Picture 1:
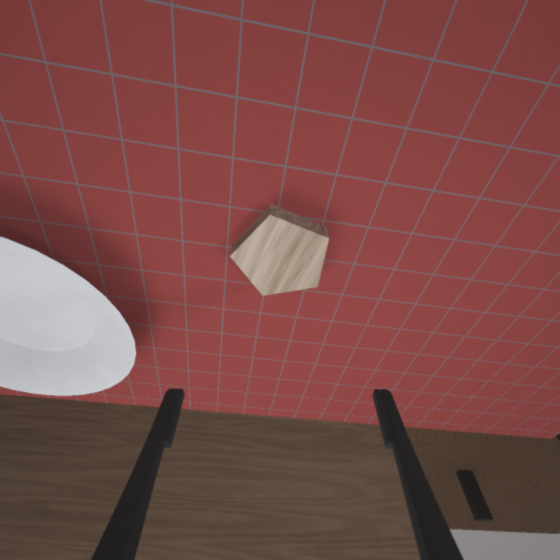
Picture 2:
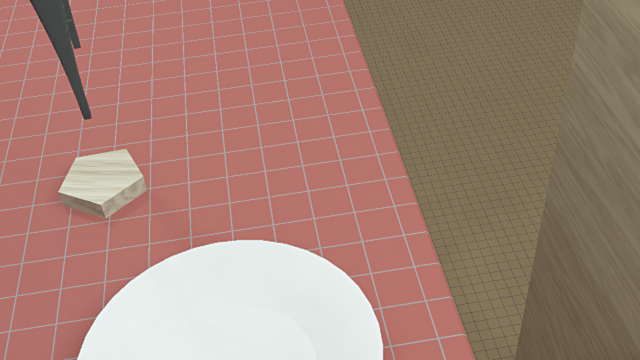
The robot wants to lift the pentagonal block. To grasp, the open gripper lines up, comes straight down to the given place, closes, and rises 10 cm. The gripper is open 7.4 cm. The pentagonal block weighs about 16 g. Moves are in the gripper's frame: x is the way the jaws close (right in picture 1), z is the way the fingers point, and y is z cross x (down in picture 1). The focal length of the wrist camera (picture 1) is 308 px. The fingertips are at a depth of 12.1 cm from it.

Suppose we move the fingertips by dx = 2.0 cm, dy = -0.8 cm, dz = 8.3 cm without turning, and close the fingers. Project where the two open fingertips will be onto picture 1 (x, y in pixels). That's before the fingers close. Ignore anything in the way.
(250, 253) and (377, 254)

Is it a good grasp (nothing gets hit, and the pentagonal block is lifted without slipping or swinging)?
No
